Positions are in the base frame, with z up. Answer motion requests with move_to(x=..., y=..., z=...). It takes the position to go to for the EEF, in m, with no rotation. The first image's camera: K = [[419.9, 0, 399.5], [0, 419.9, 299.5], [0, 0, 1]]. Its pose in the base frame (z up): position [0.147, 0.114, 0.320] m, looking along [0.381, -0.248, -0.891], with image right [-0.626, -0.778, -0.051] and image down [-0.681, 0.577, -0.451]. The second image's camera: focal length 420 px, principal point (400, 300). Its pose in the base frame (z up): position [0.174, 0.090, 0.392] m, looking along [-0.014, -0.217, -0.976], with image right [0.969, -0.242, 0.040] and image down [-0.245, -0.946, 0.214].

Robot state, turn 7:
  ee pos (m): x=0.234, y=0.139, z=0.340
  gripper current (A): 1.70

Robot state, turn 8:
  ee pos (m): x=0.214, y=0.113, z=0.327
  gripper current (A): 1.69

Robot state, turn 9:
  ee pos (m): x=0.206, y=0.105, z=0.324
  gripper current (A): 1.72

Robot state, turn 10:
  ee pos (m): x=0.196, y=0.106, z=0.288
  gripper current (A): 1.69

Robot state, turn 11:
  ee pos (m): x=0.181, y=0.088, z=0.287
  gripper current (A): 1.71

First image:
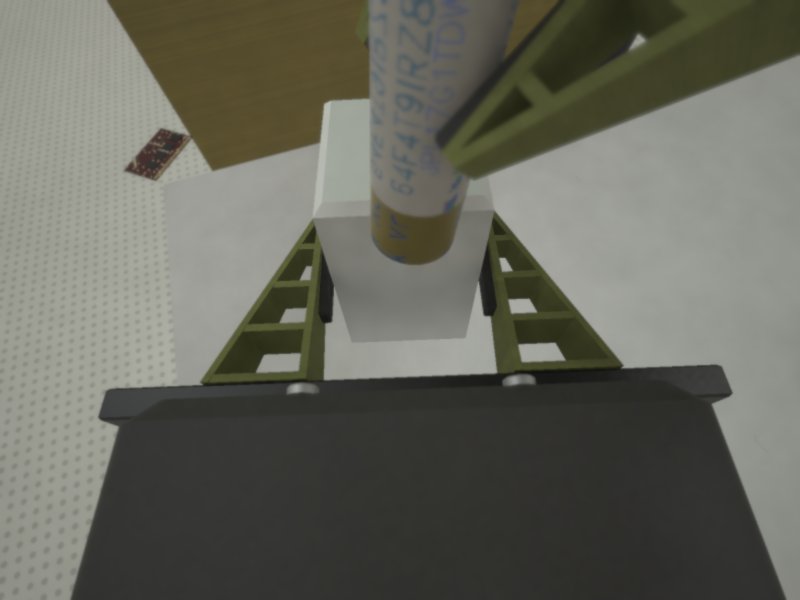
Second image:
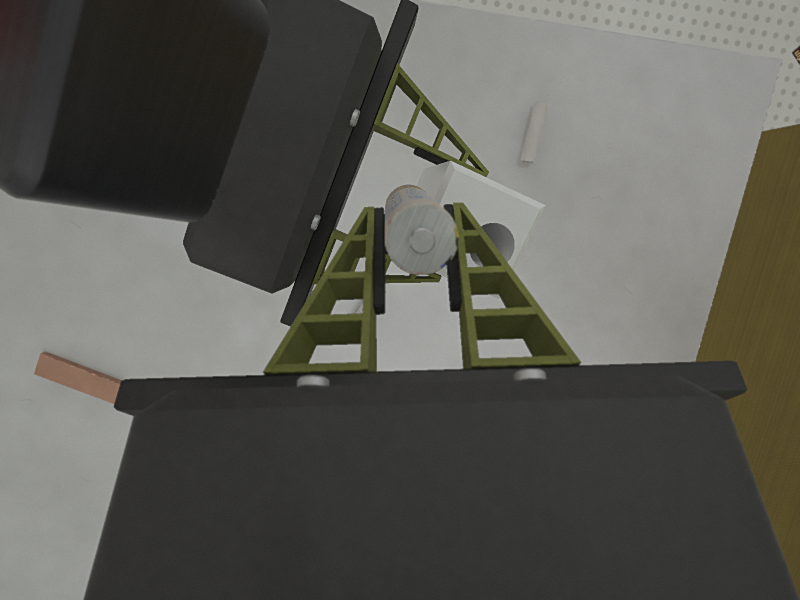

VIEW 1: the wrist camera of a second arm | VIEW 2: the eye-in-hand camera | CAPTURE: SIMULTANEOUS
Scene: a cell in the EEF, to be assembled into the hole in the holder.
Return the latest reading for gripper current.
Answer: 1.71 A

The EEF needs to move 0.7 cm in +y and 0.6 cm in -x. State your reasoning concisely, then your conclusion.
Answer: Now at x=0.181, y=0.088, z=0.287
Move by x=-0.006, y=0.007, z=0.000
x: 0.181 - 0.006 = 0.175
y: 0.088 + 0.007 = 0.095
z: 0.287 + 0.000 = 0.287
Answer: move_to(x=0.175, y=0.095, z=0.287)

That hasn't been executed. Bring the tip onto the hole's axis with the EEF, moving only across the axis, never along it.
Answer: move_to(x=0.204, y=0.070, z=0.285)

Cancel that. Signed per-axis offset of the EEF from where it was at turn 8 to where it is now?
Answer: x=-0.033, y=-0.025, z=-0.040
